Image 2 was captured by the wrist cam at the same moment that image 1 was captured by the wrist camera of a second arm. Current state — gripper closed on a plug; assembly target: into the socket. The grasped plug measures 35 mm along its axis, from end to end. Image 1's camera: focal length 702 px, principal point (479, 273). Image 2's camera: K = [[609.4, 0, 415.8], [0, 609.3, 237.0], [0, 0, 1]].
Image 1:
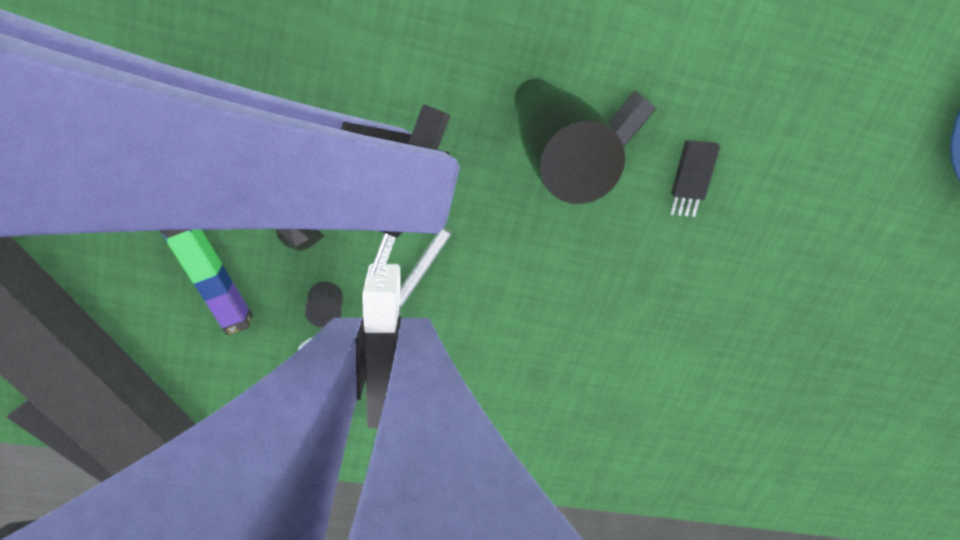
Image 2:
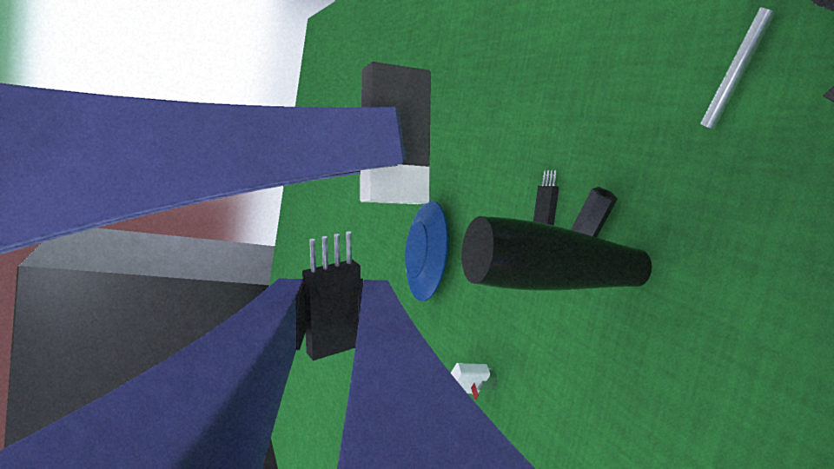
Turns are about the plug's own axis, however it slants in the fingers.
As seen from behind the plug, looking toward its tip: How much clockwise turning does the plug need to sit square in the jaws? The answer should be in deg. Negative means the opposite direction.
-29.7
